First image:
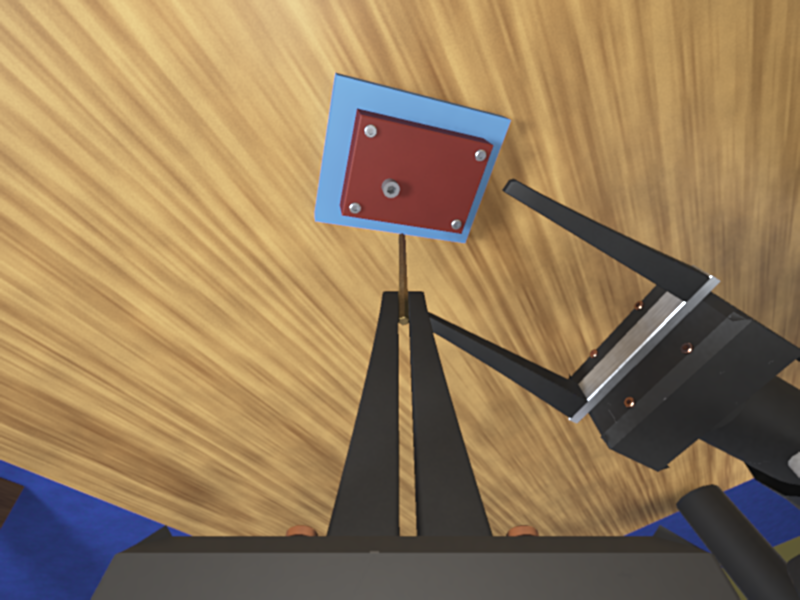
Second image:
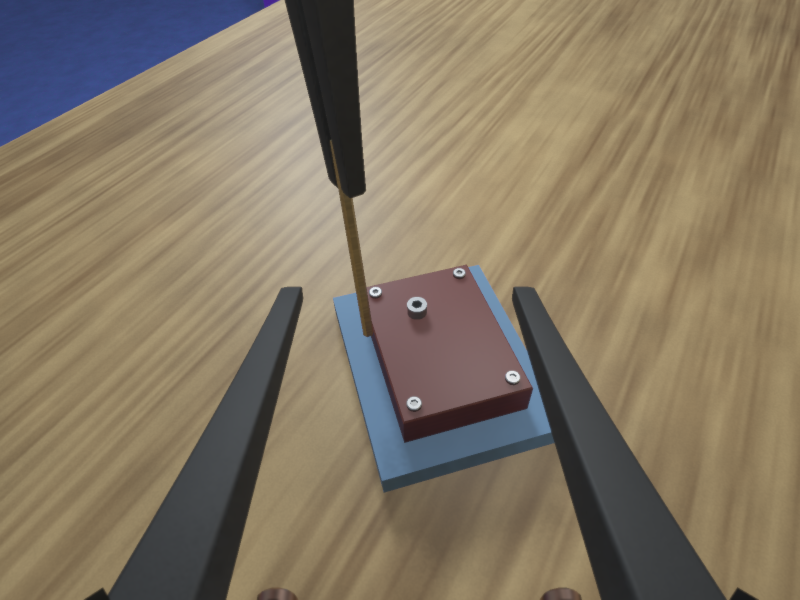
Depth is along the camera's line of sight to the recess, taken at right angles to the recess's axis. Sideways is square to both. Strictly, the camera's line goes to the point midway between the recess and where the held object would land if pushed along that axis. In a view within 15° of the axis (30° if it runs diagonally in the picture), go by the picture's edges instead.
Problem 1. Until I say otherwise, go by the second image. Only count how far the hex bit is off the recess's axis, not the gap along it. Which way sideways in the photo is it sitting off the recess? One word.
left
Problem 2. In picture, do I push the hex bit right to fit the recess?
Yes
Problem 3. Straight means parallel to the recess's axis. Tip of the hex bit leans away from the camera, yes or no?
No
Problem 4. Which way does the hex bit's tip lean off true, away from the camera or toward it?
Toward
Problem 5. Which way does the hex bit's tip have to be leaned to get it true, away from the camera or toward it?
Away
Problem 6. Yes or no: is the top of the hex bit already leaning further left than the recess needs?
yes
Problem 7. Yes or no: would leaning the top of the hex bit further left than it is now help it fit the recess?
no
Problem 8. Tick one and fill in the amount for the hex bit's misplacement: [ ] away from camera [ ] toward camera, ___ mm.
Toward camera, 15.0 mm
